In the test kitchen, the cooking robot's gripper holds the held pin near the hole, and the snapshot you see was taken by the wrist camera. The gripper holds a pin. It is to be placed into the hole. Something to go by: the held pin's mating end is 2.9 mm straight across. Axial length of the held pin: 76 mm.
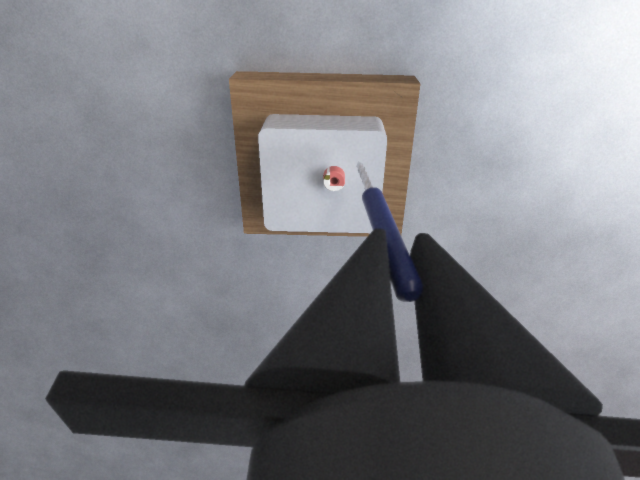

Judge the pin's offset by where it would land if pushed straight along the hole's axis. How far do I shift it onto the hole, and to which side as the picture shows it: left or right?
10 mm to the left

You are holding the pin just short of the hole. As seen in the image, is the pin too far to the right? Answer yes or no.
Yes

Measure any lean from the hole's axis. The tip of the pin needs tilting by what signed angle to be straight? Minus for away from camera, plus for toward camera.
-4°

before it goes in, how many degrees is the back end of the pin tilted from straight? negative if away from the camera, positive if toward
-4°

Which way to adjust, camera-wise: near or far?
Far.

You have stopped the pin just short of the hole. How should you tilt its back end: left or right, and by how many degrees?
Left, 7°

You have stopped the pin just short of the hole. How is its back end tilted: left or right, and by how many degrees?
Right, 7°
